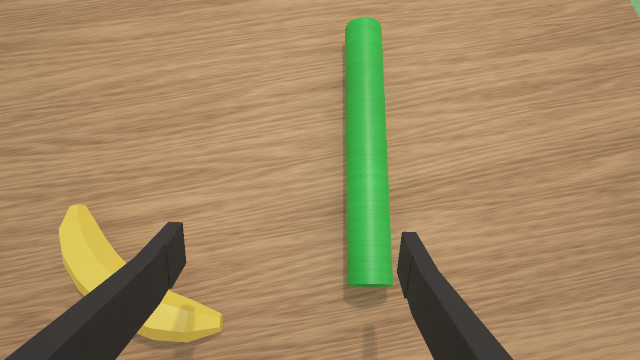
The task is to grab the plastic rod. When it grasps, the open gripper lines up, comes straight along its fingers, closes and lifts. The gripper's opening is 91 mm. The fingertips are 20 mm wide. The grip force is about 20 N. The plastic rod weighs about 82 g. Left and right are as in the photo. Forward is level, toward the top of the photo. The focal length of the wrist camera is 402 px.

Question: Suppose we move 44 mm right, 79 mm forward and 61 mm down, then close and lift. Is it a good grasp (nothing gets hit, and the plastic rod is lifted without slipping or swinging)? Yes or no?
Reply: Yes

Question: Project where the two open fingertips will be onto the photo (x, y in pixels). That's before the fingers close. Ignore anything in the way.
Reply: (297, 135) and (440, 141)
